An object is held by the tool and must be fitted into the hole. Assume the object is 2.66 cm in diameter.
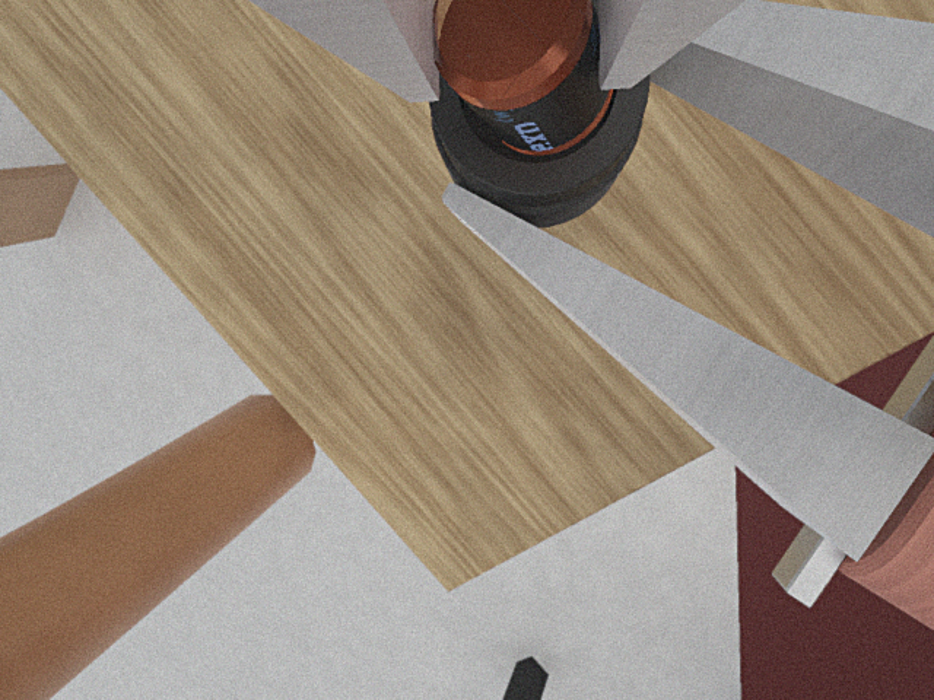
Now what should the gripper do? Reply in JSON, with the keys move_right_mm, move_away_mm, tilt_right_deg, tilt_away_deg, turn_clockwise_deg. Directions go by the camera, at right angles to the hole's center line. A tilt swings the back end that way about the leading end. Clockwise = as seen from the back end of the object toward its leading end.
{"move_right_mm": -2.8, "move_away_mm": 3.5, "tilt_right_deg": 17, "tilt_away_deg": -2, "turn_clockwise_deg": 0}
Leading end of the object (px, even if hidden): (549, 93)
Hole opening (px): (536, 83)
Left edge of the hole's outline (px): (458, 80)
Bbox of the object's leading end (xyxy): [497, 38, 604, 148]
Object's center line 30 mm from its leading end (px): (501, 12)
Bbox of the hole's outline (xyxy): [458, 2, 617, 162]
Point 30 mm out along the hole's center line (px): (540, 5)
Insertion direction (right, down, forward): [0.10, -0.04, 0.99]
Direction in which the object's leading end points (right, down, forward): [0.38, 0.02, 0.92]
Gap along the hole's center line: 3.5 mm
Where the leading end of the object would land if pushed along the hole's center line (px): (548, 100)
